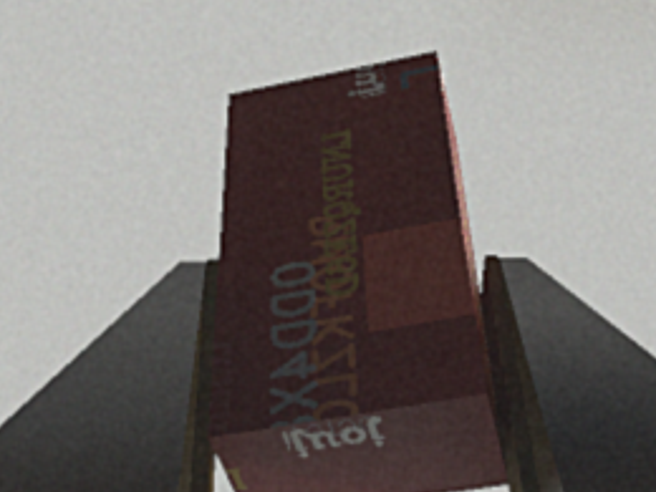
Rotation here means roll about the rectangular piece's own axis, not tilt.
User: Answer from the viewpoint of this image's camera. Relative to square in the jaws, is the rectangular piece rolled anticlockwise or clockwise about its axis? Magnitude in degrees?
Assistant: anticlockwise, 13.3°

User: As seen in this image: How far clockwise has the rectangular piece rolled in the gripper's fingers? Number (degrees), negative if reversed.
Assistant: -13.3

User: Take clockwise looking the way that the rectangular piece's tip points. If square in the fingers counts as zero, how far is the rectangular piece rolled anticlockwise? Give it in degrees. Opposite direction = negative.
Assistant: 13.3

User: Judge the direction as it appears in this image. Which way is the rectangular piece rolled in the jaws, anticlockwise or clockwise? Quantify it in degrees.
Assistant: anticlockwise, 13.3°
